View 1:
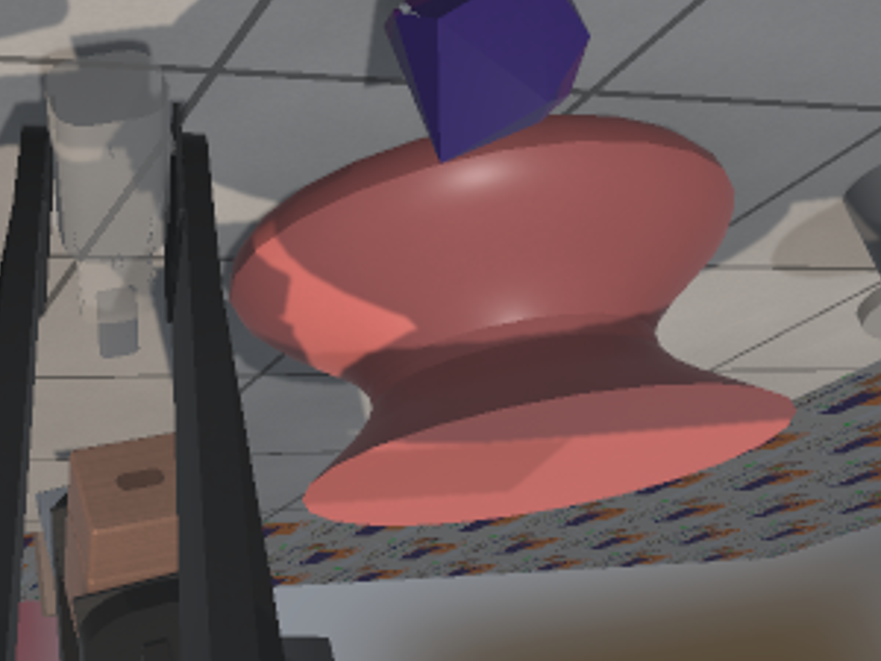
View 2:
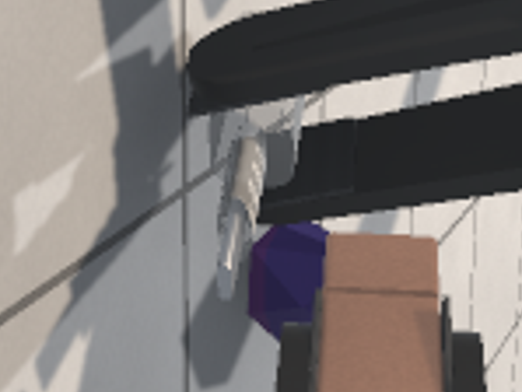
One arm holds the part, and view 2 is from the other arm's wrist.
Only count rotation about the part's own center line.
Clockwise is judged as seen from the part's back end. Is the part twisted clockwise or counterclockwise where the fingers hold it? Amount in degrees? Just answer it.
counterclockwise, 13°
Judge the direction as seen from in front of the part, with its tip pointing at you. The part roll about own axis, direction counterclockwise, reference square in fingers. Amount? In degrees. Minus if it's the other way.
-13
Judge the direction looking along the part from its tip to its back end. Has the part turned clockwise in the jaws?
yes
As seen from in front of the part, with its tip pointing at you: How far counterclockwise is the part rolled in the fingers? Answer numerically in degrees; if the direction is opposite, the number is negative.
-13
